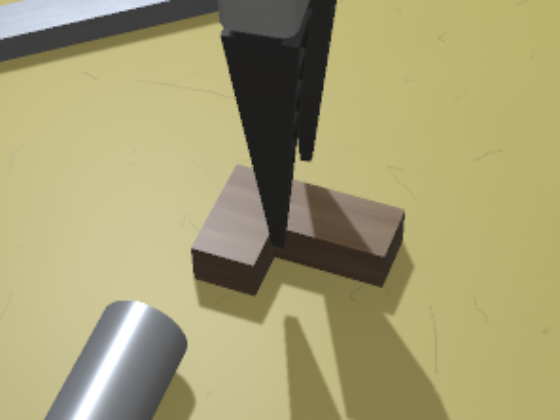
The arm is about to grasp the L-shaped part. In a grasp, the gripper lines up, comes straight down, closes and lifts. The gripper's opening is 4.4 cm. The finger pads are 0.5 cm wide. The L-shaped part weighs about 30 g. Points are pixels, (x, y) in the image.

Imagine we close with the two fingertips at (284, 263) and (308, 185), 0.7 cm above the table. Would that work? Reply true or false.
true
